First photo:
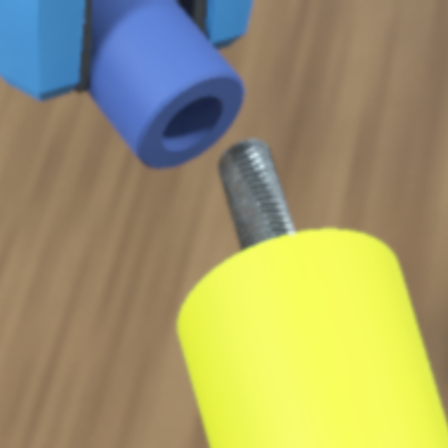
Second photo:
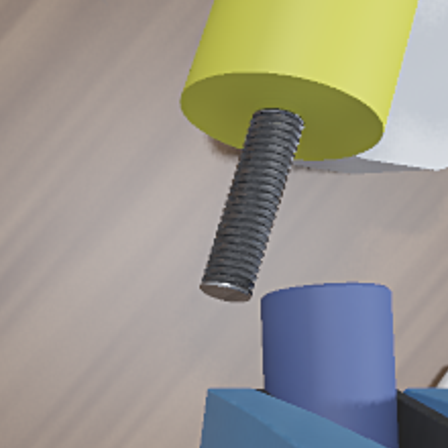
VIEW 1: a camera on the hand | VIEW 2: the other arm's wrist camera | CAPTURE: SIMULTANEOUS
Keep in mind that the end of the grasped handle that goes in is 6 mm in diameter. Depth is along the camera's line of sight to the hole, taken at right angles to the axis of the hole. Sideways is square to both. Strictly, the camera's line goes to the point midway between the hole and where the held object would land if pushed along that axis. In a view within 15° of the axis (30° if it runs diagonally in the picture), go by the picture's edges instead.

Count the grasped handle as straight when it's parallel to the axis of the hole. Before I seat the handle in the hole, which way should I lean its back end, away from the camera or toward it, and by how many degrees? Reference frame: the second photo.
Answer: Toward the camera, by 9.4 degrees.
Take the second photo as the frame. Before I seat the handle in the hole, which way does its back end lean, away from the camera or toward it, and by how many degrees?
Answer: Away from the camera, by 9.4 degrees.
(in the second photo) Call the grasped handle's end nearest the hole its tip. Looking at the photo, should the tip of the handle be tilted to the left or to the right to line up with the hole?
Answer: To the right.
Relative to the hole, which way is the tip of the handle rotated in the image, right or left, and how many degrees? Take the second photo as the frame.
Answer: Left, 16.8 degrees
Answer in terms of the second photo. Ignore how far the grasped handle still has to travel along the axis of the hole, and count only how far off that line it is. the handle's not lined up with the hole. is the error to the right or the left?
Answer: to the left
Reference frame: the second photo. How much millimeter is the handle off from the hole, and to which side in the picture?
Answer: 10.3 mm to the left
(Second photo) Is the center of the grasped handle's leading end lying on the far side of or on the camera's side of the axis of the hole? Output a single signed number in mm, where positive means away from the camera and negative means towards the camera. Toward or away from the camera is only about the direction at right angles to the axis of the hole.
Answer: 2.8
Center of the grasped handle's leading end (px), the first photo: (243, 157)
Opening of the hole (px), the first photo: (192, 123)
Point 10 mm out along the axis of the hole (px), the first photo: (240, 182)
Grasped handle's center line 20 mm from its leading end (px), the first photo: (281, 288)
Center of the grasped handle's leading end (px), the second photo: (224, 293)
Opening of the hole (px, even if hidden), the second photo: (324, 292)
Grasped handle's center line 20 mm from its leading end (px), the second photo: (273, 136)
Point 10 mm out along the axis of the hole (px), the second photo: (320, 204)
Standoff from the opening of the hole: 1.0 mm
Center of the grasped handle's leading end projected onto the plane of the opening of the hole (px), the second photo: (224, 302)
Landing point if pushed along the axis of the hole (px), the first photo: (238, 151)
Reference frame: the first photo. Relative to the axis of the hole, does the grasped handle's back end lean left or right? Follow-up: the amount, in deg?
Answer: 15.3° left
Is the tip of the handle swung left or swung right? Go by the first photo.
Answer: It's swung right.
